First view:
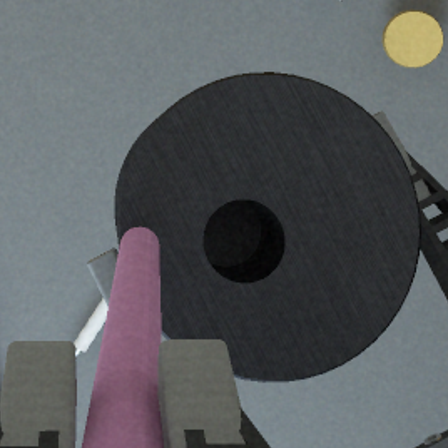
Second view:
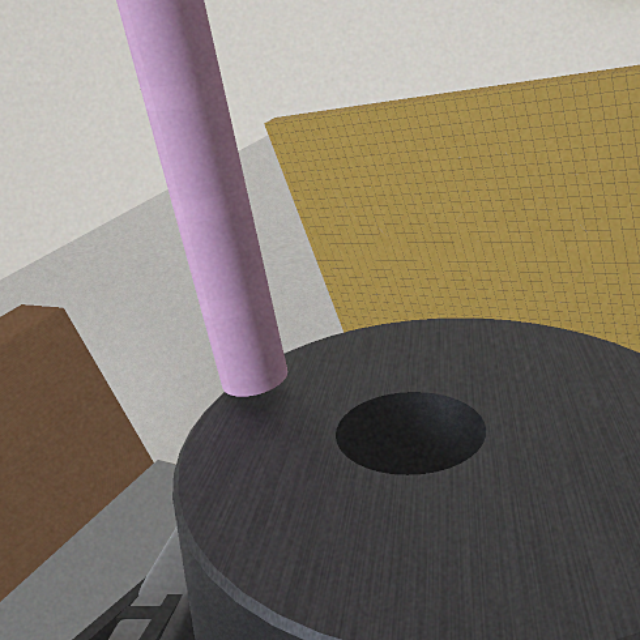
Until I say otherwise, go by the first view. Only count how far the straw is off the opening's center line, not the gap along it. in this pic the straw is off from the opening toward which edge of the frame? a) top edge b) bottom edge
b
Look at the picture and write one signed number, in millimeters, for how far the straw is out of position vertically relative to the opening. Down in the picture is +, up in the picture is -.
+1 mm
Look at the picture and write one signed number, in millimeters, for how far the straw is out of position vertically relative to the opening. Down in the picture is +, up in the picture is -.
+1 mm
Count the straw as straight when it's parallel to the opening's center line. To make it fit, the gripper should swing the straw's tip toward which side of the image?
Left
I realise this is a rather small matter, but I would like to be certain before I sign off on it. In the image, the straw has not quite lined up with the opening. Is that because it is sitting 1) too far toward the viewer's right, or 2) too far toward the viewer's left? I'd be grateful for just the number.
2
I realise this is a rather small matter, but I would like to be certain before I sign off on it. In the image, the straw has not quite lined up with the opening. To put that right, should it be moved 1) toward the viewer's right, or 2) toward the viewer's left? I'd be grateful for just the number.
1
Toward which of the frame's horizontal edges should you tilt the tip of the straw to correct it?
Toward the bottom edge
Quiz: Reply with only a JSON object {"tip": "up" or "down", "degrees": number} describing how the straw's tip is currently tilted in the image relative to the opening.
{"tip": "up", "degrees": 6.5}
